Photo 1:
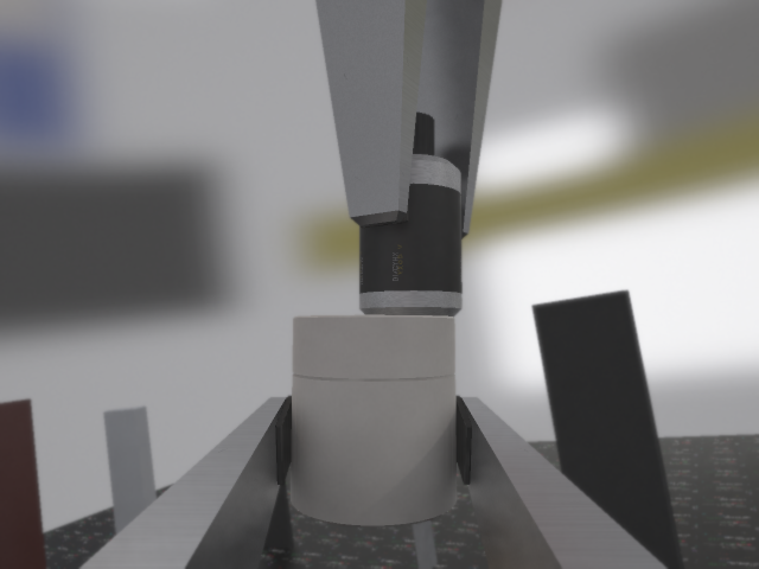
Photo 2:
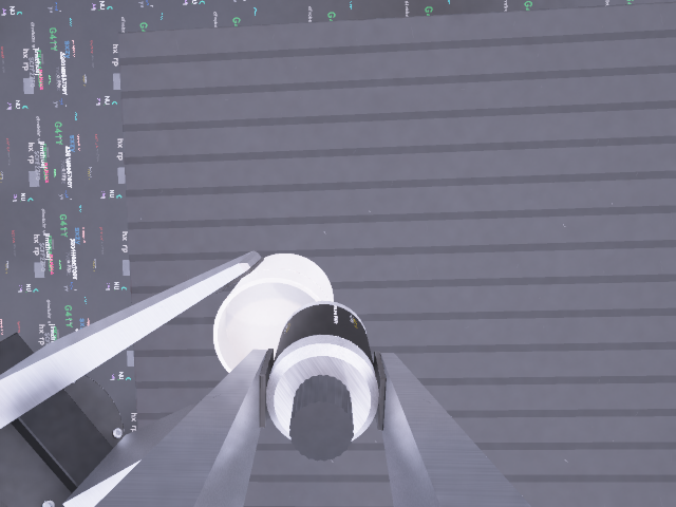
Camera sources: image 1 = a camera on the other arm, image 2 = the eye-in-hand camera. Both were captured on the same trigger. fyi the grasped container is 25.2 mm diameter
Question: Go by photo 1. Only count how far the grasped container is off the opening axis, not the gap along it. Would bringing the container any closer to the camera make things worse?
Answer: No

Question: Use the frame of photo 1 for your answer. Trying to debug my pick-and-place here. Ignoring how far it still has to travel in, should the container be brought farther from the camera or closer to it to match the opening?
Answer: Closer

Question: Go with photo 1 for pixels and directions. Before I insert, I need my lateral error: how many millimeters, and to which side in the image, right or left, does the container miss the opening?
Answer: 9 mm, right

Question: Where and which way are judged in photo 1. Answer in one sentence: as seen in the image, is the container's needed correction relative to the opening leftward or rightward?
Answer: Its needed correction is leftward.
